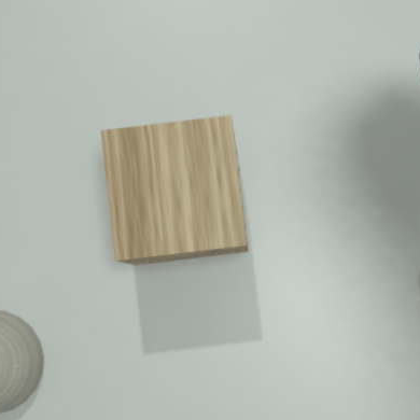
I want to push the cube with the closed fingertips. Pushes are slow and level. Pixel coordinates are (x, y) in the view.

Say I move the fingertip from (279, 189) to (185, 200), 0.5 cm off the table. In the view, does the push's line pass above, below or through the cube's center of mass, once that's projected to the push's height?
Through it

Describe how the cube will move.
It slides along with almost no turn.
